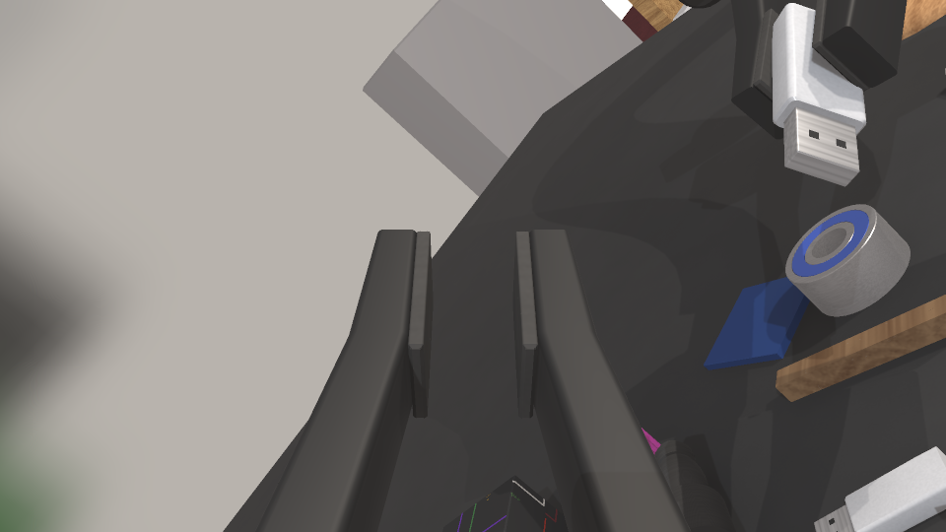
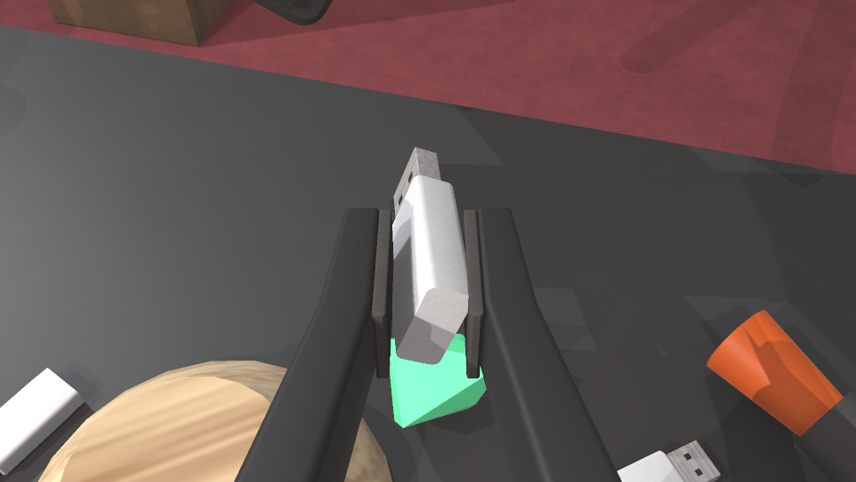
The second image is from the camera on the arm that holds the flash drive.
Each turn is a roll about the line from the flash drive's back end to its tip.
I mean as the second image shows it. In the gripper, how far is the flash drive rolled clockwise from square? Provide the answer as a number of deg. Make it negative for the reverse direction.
21
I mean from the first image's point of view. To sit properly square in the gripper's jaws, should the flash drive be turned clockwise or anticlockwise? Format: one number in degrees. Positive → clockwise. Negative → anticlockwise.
21
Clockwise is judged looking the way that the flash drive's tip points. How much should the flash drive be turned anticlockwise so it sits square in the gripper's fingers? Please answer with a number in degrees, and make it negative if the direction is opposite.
21
